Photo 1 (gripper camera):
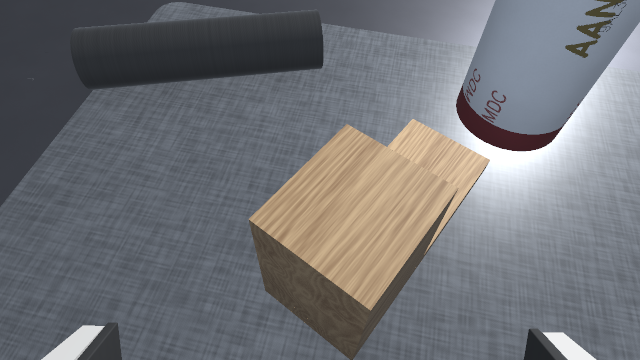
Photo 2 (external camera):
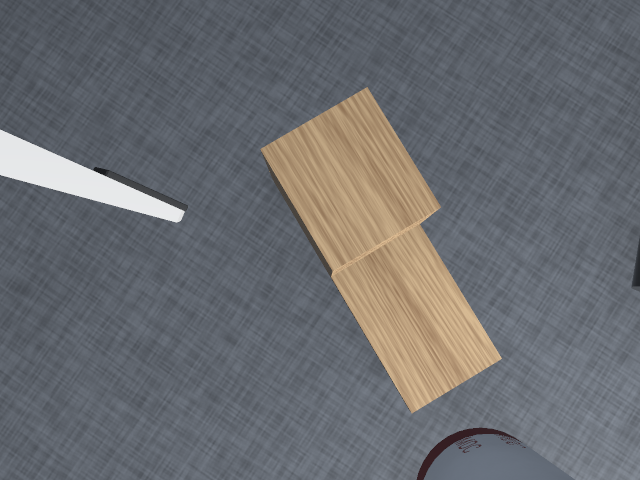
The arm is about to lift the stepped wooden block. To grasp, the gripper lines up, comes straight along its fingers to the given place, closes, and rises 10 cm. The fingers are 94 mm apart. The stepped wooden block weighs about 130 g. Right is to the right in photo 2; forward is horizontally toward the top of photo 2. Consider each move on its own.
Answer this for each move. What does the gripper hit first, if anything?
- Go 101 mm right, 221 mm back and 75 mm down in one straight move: The stepped wooden block
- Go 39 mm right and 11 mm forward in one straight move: Nothing
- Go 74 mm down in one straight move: Nothing
